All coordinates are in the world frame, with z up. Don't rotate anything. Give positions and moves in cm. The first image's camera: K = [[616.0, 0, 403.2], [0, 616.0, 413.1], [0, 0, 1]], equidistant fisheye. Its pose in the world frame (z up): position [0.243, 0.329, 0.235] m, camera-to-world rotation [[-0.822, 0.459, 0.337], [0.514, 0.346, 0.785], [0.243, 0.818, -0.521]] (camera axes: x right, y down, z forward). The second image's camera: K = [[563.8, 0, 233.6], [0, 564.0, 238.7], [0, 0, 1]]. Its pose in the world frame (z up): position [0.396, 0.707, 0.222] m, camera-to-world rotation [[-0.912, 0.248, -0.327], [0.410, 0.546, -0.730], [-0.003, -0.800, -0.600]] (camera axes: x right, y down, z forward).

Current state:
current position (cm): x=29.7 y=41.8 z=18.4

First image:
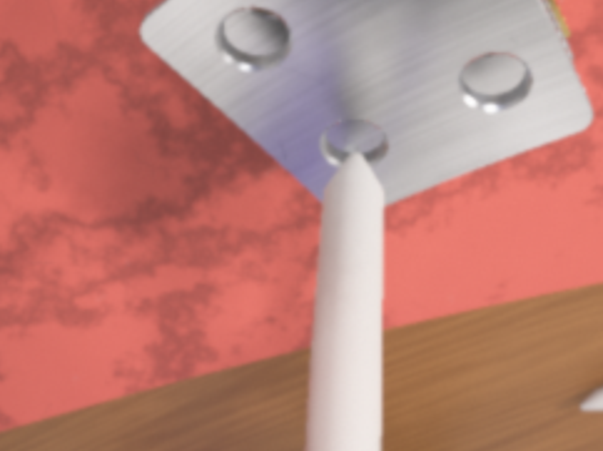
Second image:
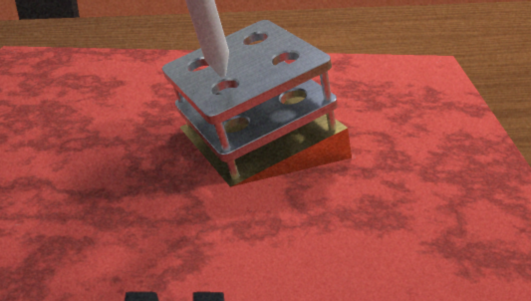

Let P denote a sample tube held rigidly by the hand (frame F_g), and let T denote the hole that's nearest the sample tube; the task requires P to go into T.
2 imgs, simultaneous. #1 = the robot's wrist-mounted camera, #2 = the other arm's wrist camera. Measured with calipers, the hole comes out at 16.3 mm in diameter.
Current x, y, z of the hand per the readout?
x=29.7 y=41.8 z=18.4
